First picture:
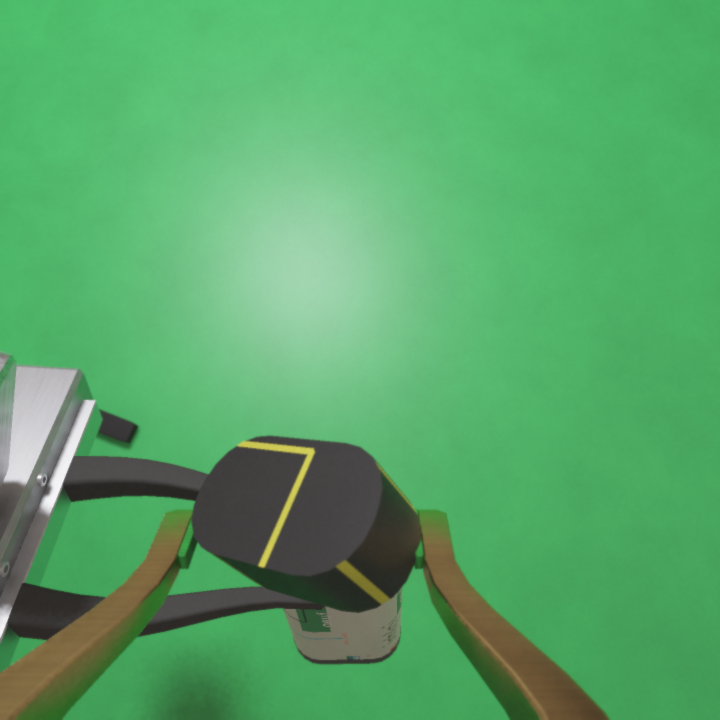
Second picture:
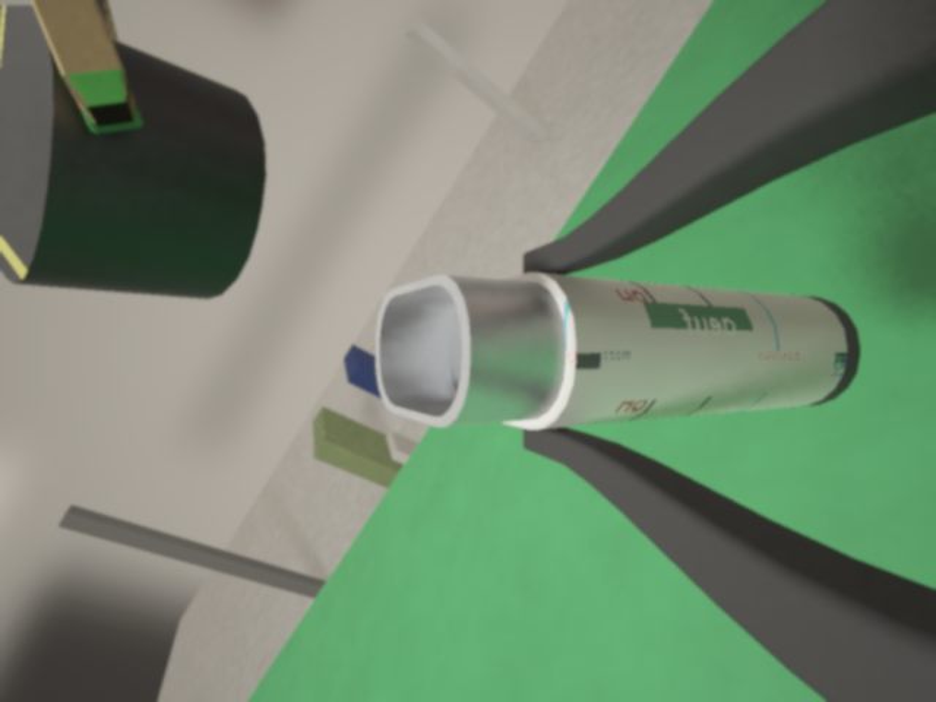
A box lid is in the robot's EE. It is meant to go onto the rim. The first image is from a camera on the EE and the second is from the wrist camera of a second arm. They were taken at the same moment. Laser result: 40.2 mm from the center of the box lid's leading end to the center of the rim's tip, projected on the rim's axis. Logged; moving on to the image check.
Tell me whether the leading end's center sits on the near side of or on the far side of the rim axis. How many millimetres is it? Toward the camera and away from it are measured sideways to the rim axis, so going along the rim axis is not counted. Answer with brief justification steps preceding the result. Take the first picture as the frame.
The first picture: leading end at [327, 538], rim at [329, 514]
The second picture: leading end at [184, 181], rim at [413, 350]
Let g be the gap along the axis, d the offset away from the first picture's camera, and s the offset to the right in the first picture
s ≈ -1.9 mm
In the first picture it looks -5.8 mm out along the axis: 0.48 g + 0.88 d + 0.01 s = -5.8
In the second picture it looks 38.4 mm out along the axis: 0.93 g - 0.07 d + 0.37 s = 38.4
Solving: g = 39.9 mm, d = -28.3 mm
Answer: 28.3 mm to the near side
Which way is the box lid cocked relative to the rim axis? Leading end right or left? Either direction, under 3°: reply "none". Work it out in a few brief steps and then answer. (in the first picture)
Leading end at [327, 538]
20 mm back along its center line: [287, 504]
If it were straight, that would be at [320, 499]
The difference has a component of 33.3 px left
At about 4.24 px/mm, that's 33.3 / 4.24 = 7.9 mm
Its back end leans asin(7.9 / 20) = 23° that way, so its leading end points right
Answer: right
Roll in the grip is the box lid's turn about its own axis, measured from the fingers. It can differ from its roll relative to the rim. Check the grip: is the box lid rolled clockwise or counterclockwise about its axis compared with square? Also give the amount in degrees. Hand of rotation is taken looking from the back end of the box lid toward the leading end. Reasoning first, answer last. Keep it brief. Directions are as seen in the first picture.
Across its leading end, its midline runs from [303, 600] to [348, 483]
Square in the fingers, that would run from [324, 600] to [329, 484]
So it's rolled about 22° clockwise
Answer: 22° clockwise
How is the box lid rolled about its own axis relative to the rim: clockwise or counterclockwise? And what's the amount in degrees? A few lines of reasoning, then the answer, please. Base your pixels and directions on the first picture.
Across its leading end, its midline runs from [303, 600] to [348, 483]
Matched to the rim, that would run from [324, 600] to [328, 484]
So it's rolled about 23° clockwise
Answer: 23° clockwise
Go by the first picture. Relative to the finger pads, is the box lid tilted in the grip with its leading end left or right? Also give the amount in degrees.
26° right
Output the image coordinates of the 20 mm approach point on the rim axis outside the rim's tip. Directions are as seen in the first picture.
[325, 484]
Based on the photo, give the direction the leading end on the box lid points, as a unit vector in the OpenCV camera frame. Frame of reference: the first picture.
[0.43, 0.62, 0.66]
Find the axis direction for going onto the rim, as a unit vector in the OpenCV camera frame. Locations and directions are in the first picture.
[0.04, 0.69, 0.73]
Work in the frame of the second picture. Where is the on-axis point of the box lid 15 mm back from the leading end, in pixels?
[76, 155]
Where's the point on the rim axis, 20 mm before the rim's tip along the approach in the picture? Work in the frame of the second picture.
[310, 350]
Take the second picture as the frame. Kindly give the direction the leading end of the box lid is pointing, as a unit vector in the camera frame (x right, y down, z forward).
[0.62, 0.00, 0.78]
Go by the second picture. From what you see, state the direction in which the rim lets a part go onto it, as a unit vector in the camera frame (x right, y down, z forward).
[0.88, 0.00, 0.47]
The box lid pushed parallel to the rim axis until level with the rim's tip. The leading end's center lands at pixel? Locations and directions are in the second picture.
[407, 212]
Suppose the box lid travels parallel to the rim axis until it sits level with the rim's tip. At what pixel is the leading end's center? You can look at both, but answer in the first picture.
[337, 597]
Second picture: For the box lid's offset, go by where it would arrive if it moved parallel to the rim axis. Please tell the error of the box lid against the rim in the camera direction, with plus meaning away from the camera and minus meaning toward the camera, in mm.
+7.2 mm
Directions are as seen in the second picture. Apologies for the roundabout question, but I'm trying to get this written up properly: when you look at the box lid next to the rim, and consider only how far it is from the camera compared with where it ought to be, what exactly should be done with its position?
Move it closer to the camera
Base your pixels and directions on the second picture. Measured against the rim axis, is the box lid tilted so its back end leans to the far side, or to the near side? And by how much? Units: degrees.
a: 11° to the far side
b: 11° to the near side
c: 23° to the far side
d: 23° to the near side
d
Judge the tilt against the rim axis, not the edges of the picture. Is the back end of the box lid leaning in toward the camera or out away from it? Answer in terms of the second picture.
toward
